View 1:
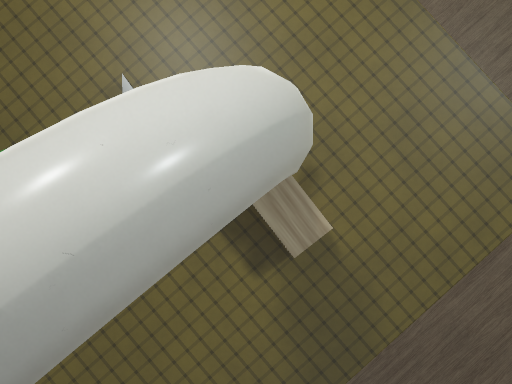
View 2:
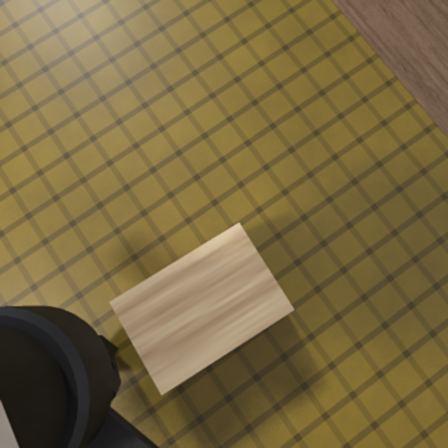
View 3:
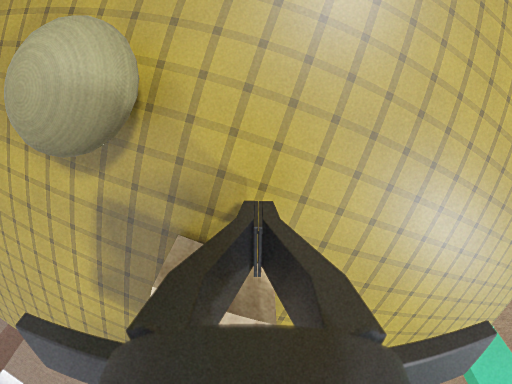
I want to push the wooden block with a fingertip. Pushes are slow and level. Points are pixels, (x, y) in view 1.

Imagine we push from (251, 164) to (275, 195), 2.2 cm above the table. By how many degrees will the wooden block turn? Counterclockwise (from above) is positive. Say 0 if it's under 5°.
0
